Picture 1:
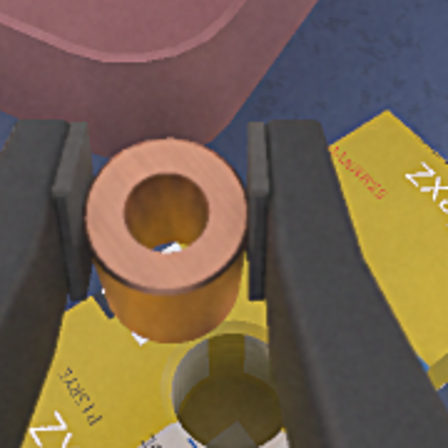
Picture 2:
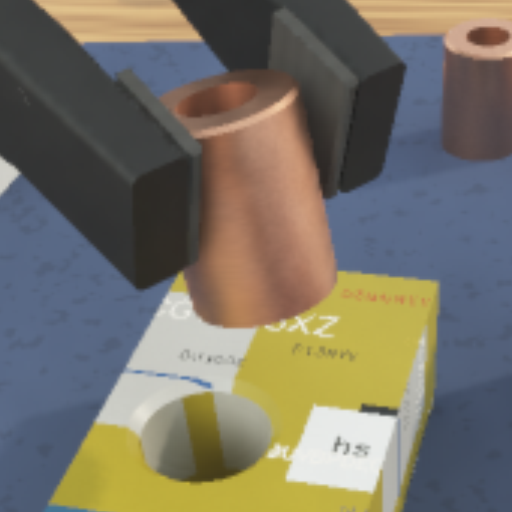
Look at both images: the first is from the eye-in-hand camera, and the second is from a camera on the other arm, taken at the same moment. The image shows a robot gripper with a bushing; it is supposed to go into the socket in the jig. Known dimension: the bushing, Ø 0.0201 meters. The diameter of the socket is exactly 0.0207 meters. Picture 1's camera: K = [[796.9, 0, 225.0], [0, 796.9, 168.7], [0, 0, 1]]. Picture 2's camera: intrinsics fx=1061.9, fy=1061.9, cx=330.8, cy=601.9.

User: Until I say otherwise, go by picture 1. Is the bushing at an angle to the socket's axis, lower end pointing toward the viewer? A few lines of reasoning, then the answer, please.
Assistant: If it were straight, the bushing would be seen about 29° from end-on
It's seen about 18° from end-on
Its back end leans 29 - 18 = 11° toward the viewer, so its lower end points away from the viewer
Answer: No

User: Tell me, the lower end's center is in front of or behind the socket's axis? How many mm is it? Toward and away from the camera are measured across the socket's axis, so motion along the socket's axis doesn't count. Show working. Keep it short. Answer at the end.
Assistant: Picture 1: lower end at (172, 275), socket at (232, 386)
Picture 2: lower end at (265, 289), socket at (204, 427)
Let g be the gap along the axis, d the offset away from picture 1's camera, and s the offset to the right in picture 1
s ≈ -8.5 mm
In picture 1 it looks 15.5 mm out along the axis: 0.36 g + 0.93 d + 0.08 s = 15.5
In picture 2 it looks 16.8 mm out along the axis: 0.75 g - 0.56 d - 0.34 s = 16.8
Solving: g = 24.5 mm, d = 7.9 mm
Answer: 7.9 mm behind

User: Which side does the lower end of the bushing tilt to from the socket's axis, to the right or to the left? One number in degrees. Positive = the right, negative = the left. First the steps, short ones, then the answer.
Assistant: Lower end at (172, 275)
20 mm back along its center line: (168, 226)
If it were straight, that would be at (163, 198)
The difference has a component of 3.3 px to the right
At about 8.02 px/mm, that's 3.3 / 8.02 = 0.4 mm
Its back end leans asin(0.4 / 20) = 1° that way, so its lower end points to the left
Answer: -1
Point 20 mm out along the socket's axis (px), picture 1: (233, 335)
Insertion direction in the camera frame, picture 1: [0.00, 0.59, 0.80]
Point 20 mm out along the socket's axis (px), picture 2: (184, 318)
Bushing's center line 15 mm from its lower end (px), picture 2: (237, 180)
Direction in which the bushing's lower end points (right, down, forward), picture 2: [0.19, 0.71, 0.68]
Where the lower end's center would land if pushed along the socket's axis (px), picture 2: (279, 425)
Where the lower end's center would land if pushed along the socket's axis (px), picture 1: (180, 344)

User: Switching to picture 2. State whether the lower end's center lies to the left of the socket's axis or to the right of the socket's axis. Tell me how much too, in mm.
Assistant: 11.5 mm right

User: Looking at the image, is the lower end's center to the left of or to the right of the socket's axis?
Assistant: Right
